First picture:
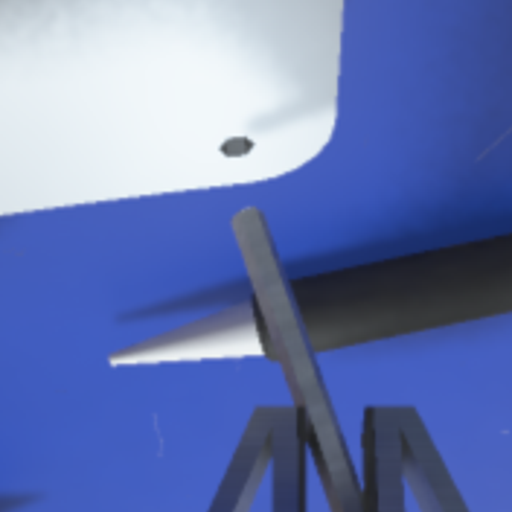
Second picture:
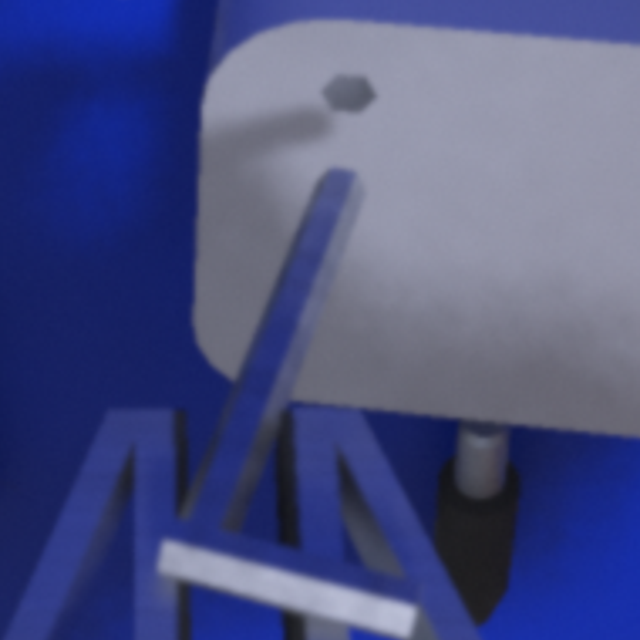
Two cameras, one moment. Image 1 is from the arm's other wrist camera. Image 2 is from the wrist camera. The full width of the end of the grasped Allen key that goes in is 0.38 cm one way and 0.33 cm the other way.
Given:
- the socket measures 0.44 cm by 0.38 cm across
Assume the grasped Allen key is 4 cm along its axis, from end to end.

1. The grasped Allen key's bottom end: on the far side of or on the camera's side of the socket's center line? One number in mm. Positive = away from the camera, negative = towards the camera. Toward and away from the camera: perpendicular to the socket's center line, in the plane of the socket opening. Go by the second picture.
0.2
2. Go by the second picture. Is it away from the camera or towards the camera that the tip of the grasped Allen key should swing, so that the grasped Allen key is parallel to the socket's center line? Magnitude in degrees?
towards, 9 degrees
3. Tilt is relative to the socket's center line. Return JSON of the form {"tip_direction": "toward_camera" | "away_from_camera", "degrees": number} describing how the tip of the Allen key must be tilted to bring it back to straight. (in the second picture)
{"tip_direction": "toward_camera", "degrees": 9}
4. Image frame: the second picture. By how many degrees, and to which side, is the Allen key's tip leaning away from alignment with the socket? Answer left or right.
10 degrees, right
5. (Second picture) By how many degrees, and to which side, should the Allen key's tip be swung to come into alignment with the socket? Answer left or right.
10 degrees, left
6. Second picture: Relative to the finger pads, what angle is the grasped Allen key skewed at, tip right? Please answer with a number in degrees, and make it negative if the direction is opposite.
18
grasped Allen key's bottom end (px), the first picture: x=246, y=214
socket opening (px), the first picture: x=236, y=146
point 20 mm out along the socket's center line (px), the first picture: x=259, y=295
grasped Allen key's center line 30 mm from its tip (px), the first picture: x=335, y=467
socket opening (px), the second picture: x=348, y=93
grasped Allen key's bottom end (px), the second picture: x=342, y=185
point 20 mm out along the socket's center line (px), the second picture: x=331, y=288
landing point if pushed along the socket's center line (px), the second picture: x=350, y=95
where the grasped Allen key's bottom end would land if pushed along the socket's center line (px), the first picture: x=235, y=146
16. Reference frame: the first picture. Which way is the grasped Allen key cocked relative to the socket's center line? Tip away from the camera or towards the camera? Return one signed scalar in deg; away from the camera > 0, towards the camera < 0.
-9
